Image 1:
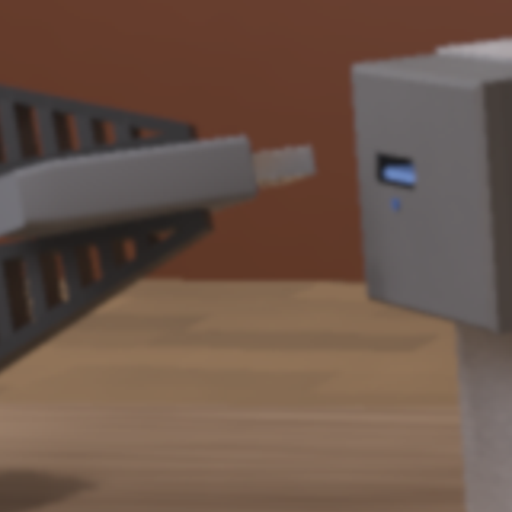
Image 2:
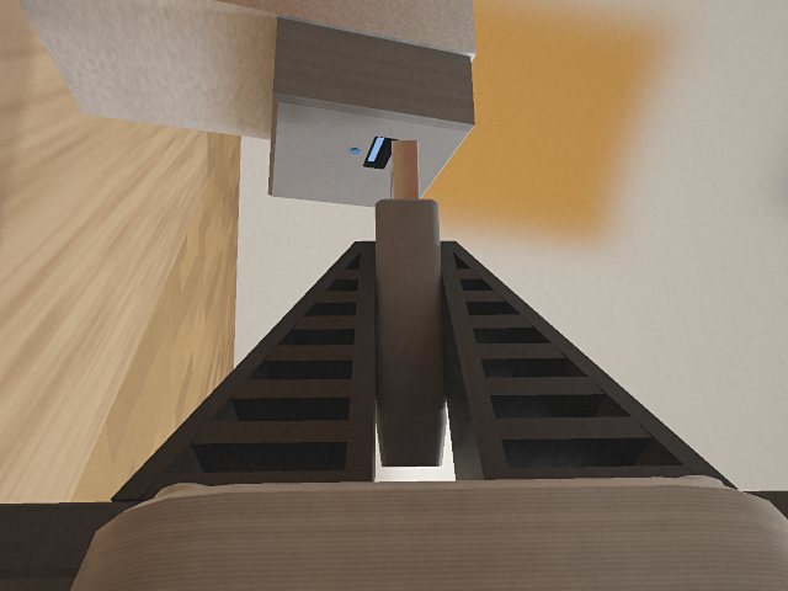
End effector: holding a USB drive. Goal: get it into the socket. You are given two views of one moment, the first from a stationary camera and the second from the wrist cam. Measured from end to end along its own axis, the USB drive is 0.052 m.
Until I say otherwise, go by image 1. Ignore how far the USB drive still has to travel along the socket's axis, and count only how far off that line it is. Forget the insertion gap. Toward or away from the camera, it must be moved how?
Toward the camera

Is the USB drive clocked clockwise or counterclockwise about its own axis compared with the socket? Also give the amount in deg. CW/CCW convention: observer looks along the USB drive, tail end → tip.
14° counterclockwise

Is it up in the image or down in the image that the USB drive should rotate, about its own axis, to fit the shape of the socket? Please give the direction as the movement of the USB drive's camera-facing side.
down

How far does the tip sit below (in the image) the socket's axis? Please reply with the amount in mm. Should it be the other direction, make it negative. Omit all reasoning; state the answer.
-3.0

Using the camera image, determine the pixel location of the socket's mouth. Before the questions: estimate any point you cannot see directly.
[394, 171]

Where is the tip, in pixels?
[298, 165]

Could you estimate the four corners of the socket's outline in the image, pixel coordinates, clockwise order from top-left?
[374, 151], [413, 158], [415, 190], [376, 182]

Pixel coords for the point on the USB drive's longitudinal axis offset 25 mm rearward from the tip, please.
[160, 183]

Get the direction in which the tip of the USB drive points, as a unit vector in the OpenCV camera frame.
[0.90, -0.09, 0.42]

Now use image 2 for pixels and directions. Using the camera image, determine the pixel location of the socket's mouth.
[379, 153]

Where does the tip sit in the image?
[403, 158]

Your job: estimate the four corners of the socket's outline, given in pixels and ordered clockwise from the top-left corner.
[374, 135], [399, 139], [383, 169], [362, 166]

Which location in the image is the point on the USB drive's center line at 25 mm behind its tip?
[406, 291]

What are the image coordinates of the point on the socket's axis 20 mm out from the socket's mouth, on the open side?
[380, 241]

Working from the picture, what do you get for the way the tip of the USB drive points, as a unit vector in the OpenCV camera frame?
[-0.01, -0.97, 0.25]

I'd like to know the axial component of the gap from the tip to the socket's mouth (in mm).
9.6

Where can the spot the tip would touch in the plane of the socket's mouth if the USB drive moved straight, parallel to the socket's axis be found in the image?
[402, 112]

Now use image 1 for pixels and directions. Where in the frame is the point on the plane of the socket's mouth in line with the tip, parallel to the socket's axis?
[349, 158]
